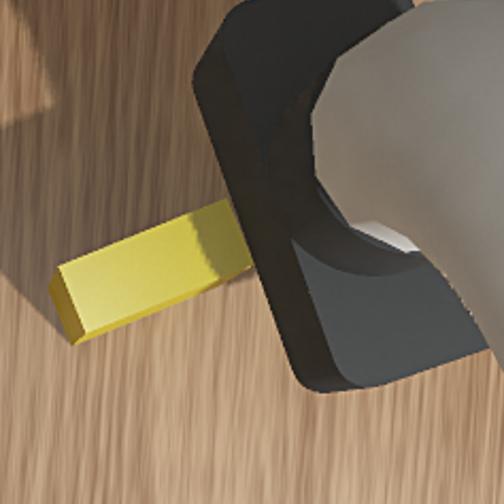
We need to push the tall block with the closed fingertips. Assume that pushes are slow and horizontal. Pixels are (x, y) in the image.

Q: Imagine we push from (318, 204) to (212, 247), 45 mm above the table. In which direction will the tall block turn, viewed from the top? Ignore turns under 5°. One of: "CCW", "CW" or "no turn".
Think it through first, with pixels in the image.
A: In the image, it goes mostly left.
The center of mass is at (143, 277). Projected to the push's height, it's at (146, 274).
The push's line passes through the center of mass.
Pushing left, through the center of mass, slides it with almost no turn.
Answer: no turn
